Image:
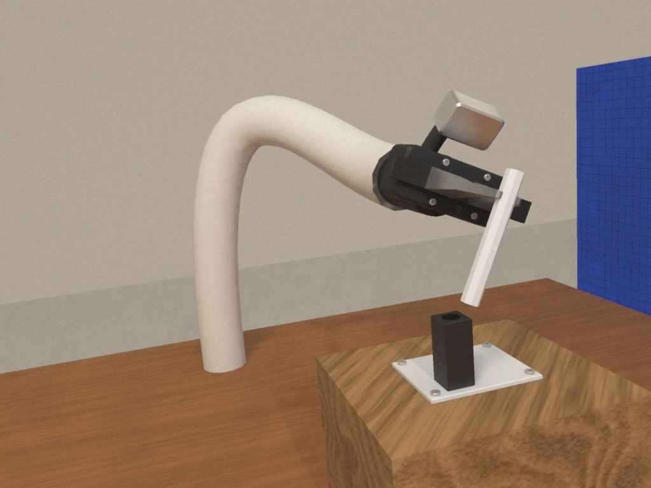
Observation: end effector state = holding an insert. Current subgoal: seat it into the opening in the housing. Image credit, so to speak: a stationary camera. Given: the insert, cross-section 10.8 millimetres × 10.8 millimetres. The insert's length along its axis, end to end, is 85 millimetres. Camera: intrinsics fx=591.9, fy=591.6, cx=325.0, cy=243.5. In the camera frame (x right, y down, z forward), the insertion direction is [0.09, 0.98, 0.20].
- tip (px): (469, 303)
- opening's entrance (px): (450, 316)
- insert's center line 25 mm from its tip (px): (483, 264)
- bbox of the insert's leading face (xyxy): [460, 300, 478, 306]
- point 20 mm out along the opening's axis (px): (449, 285)
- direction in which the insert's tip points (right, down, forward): [-0.31, 0.95, 0.08]
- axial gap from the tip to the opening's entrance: 0.0088 m
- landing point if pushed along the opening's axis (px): (470, 317)
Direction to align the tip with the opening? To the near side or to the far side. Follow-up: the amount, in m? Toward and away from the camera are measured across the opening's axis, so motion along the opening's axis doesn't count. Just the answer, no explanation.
0.0014 m to the far side
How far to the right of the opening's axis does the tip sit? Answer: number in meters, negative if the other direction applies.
+0.0115
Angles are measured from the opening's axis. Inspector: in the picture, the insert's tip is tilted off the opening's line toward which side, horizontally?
Left
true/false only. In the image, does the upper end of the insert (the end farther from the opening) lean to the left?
false
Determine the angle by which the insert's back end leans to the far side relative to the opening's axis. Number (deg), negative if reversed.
+11.6
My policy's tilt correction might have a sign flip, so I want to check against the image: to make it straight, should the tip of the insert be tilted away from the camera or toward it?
The tip should be tilted away from the camera.
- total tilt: 24.1°
